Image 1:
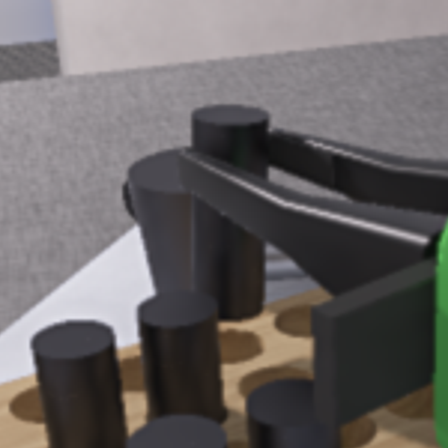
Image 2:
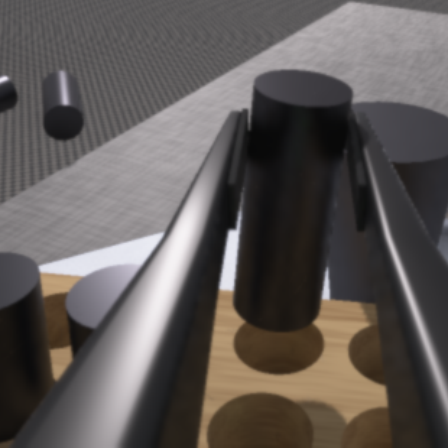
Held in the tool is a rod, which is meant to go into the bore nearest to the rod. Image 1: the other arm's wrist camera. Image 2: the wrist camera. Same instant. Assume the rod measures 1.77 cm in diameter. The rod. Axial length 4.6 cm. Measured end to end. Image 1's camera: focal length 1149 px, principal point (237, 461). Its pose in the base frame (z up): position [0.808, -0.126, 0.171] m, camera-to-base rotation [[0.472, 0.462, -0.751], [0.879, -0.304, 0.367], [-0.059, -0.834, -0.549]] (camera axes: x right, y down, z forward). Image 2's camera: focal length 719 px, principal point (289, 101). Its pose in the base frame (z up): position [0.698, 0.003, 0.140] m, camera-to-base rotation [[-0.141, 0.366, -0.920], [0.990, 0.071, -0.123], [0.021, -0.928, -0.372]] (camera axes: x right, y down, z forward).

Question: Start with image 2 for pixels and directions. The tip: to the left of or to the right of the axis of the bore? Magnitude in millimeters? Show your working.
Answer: Tip at (276, 302), bore at (278, 341)
Gap along the axis ≈ 11.5 mm
Pushed straight in, it lands at (275, 348)
Its miss has a component of 2.9 px to the left
Scale that way ≈ 4.83 px/mm
Offset = 2.9 / 4.83 = 0.6 mm
Final answer: 0.6 mm left
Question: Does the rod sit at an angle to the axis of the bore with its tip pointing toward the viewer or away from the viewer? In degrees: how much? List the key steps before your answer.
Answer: Tip at (276, 302)
30 mm back along its center line: (293, 169)
If it were straight, that would be at (278, 168)
The difference has a component of 0.2 px toward the viewer
At about 2.49 px/mm, that's 0.2 / 2.49 = 0.1 mm
Its tail end leans asin(0.1 / 30) = 0° that way
Final answer: 0°
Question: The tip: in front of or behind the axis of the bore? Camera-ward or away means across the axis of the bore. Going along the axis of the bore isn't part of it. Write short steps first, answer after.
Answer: Image 2: tip at (276, 302), bore at (278, 341)
Image 1: tip at (228, 308), bore at (228, 346)
Let g be the gap along the axis, d the offset away from image 2's camera, and s the offset to the right in image 2
s ≈ -0.6 mm
In image 2 it looks 7.4 mm out along the axis: 0.76 g + 0.65 d = 7.4
In image 1 it looks 0.7 mm across the axis (right is positive): -0.56 d + 0.83 s = 0.7
Solving: g = 11.6 mm, d = -2.1 mm
Final answer: in front
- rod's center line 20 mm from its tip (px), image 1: (229, 228)
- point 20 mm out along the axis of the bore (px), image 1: (223, 272)
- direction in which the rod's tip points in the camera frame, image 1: [-0.01, 0.86, 0.51]
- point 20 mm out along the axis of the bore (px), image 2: (280, 260)
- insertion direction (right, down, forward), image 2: [-0.02, 0.93, 0.37]
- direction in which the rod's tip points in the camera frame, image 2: [-0.11, 0.92, 0.37]
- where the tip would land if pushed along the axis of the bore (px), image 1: (231, 350)
